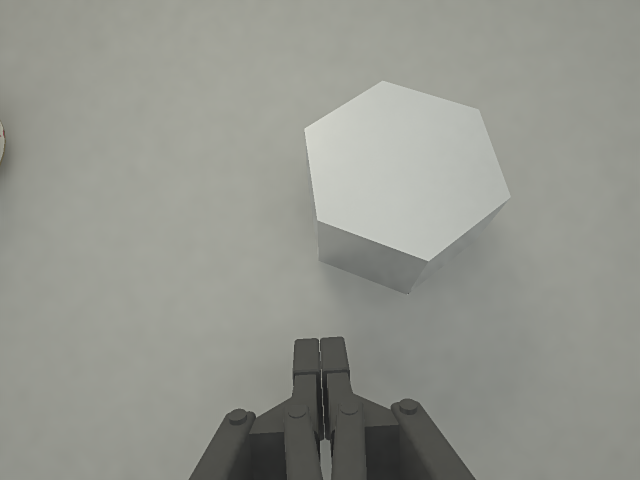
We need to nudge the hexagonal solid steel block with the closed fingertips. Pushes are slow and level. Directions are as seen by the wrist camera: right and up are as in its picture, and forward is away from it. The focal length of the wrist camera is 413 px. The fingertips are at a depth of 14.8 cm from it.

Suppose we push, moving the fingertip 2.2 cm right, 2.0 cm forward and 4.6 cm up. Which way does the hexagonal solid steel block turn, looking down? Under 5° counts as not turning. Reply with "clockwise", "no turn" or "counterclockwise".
no turn
